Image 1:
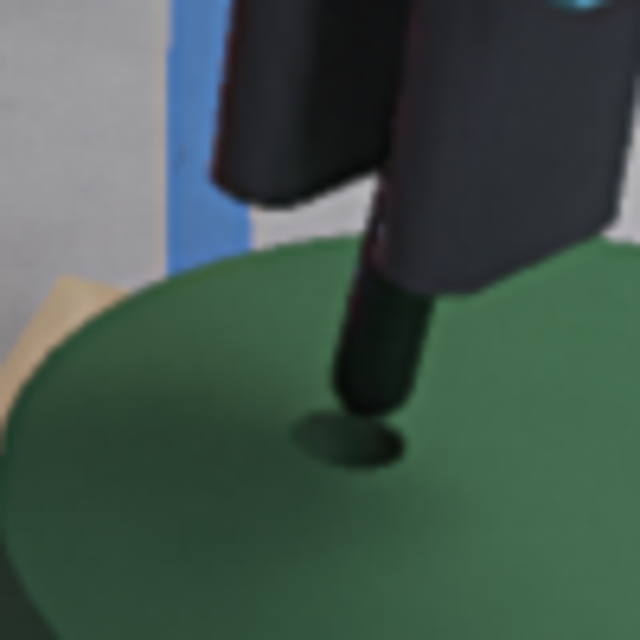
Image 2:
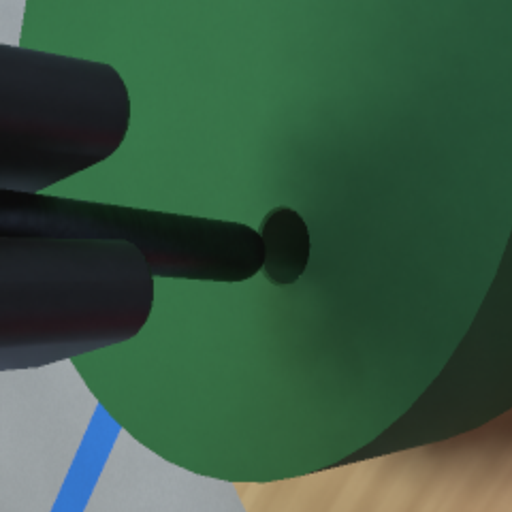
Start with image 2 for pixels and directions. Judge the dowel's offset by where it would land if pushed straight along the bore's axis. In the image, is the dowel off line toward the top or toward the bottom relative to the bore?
Toward the bottom

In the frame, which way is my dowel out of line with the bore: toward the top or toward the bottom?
bottom

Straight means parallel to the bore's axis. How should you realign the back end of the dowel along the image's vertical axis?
Tilt it down

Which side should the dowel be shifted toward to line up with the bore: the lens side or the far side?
the lens side
